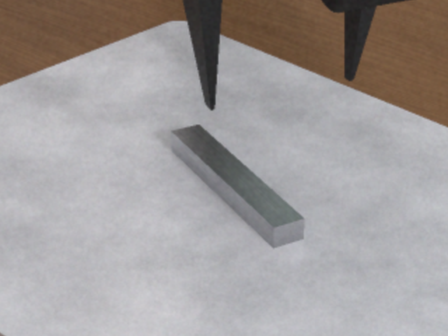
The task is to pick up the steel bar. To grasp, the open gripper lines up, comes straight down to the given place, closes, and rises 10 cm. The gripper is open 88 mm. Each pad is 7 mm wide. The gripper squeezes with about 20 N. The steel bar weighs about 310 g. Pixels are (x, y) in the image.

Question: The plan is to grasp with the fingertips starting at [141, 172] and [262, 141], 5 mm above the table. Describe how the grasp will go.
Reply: It's held firmly, and lifts cleanly.
